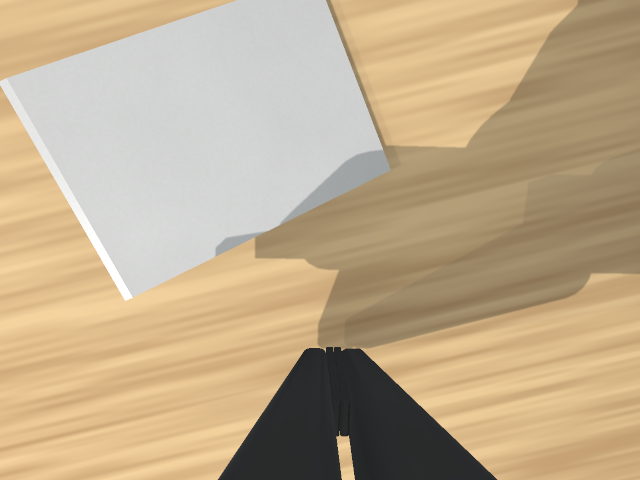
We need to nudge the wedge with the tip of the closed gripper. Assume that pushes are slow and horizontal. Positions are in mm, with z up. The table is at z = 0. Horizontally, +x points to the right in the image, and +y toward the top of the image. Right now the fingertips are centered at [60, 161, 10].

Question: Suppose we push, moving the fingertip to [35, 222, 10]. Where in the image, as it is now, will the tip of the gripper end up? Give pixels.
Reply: [239, 151]

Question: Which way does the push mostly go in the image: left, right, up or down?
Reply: up

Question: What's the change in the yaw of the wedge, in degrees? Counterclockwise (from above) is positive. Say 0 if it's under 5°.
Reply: 12
